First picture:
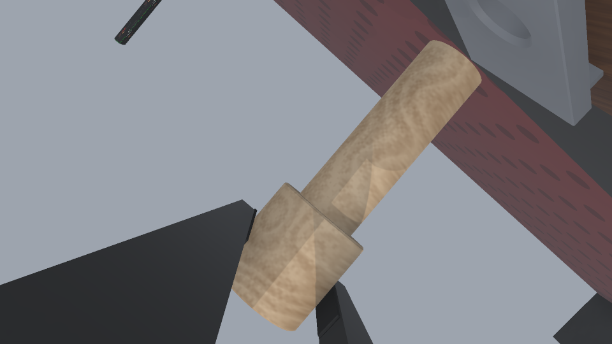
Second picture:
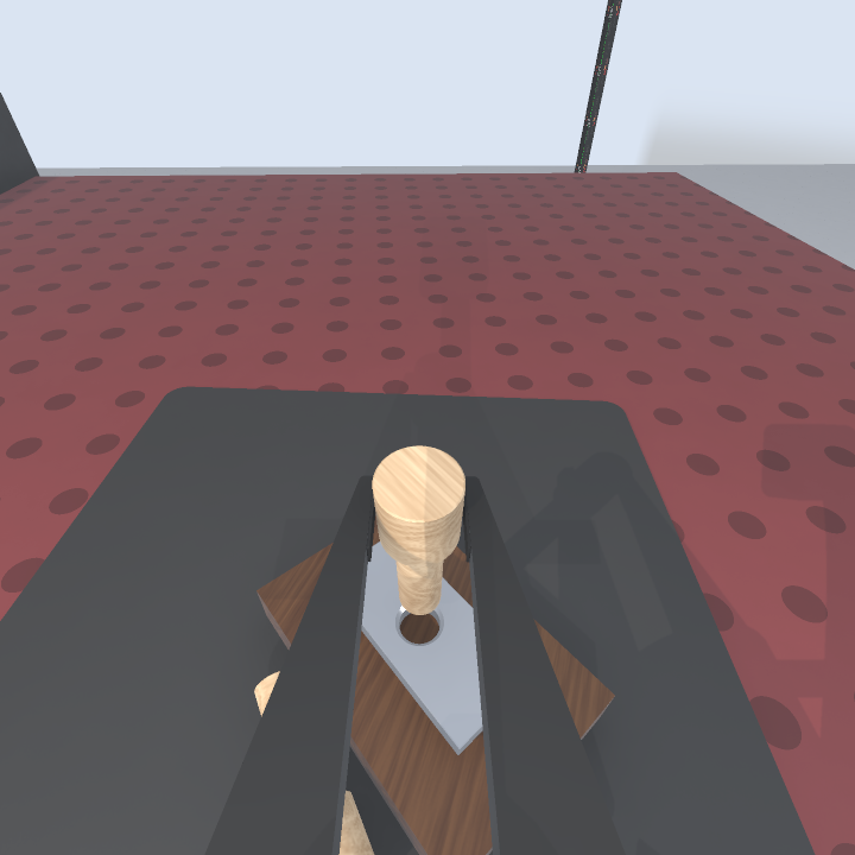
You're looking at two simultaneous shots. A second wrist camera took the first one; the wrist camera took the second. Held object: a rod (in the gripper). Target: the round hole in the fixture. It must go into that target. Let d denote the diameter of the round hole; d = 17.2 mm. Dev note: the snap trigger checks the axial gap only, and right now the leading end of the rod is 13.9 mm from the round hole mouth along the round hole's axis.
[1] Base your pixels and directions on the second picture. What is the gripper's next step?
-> Tilt the rod's tail end 7° away from the viewer, pivoting on its tip. Shift the rod 4.6 mm toward the viewer. Then push it straight in.
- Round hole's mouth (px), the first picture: (498, 19)
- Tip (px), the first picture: (454, 63)
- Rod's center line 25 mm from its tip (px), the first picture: (391, 136)
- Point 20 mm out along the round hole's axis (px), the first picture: (442, 81)
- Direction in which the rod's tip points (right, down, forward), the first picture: [0.65, -0.76, 0.01]
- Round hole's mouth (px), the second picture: (419, 621)
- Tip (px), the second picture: (420, 594)
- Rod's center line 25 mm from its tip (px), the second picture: (419, 566)
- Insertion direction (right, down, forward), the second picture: [-0.02, 0.75, 0.66]
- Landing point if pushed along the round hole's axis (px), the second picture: (419, 611)
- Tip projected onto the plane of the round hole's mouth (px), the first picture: (491, 21)
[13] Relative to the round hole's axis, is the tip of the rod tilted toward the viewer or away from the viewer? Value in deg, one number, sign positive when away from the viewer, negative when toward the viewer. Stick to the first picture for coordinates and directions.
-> 7
